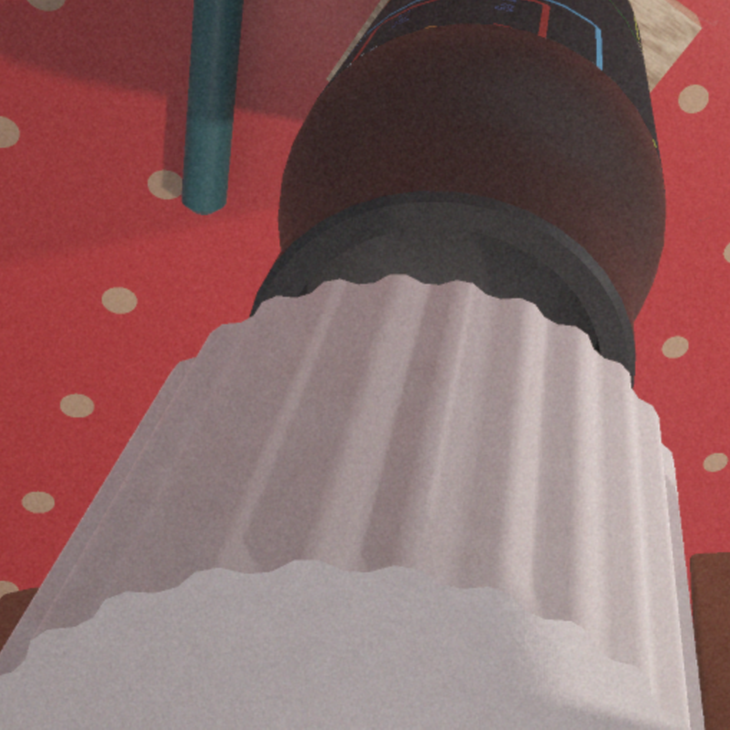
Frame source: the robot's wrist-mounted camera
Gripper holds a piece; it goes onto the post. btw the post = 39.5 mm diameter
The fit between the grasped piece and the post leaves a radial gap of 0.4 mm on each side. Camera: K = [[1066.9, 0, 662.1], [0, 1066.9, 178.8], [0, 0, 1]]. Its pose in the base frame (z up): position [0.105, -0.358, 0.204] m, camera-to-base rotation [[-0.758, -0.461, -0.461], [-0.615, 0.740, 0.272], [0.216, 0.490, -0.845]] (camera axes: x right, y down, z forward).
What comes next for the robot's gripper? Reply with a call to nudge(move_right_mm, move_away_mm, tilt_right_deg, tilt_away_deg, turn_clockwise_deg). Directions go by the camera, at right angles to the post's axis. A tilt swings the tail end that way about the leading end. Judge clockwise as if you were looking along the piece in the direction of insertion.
nudge(0.0, 0.3, -1, -1, 0)

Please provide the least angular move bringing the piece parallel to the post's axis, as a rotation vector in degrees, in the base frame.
[1, 1, 0]

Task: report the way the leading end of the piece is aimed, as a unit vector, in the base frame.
[-0.18, -0.02, -0.98]

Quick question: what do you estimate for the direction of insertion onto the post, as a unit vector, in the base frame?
[-0.19, 0.00, -0.98]

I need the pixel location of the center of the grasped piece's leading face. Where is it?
(412, 506)

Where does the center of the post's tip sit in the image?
(442, 371)

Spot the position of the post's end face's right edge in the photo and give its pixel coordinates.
(622, 405)

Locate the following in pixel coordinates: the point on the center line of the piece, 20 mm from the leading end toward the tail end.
(368, 713)

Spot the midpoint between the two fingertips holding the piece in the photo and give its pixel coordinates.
(397, 585)

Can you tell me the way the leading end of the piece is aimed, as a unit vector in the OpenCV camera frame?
[-0.07, -0.41, 0.91]

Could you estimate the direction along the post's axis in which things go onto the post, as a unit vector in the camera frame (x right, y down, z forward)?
[-0.06, -0.39, 0.92]

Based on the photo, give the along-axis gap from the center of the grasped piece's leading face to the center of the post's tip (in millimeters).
21 mm

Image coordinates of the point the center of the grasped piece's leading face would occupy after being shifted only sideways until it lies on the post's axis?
(411, 509)

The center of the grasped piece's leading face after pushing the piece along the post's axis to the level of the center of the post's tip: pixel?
(443, 368)
